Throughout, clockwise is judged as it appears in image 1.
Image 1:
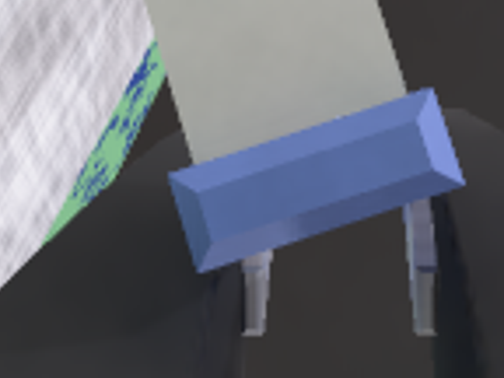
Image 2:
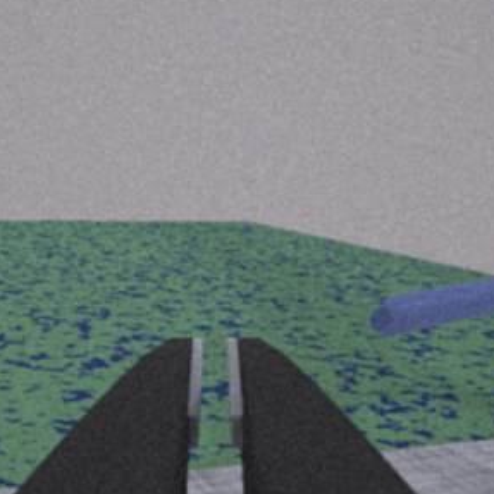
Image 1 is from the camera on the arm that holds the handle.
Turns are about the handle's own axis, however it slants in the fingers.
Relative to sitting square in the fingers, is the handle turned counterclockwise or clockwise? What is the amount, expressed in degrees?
counterclockwise, 18°
